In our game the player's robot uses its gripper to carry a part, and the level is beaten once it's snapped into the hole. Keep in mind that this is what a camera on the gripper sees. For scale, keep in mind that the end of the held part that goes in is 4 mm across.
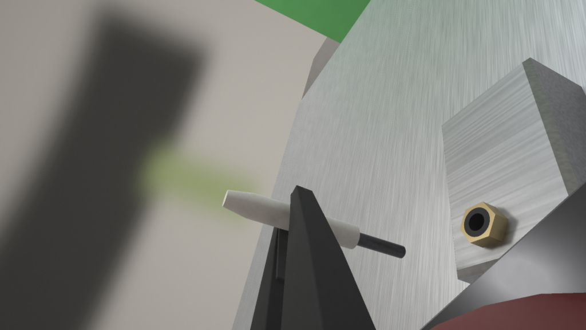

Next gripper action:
Tilt the part's tail end 2 degrees toward the top of the picture and 3 degrees further from the camera, pivoting on its leading end. Move the part 15 mm toward the top of the picture and 20 mm nearer to the camera. Then guide it straight in.
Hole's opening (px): (476, 222)
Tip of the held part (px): (403, 252)
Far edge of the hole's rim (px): (469, 220)
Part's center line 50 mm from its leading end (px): (252, 206)
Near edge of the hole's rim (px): (483, 223)
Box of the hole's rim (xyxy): [468, 213, 484, 231]
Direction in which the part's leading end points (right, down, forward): [0.91, 0.32, 0.26]
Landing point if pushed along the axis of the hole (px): (411, 255)
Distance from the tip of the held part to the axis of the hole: 25 mm
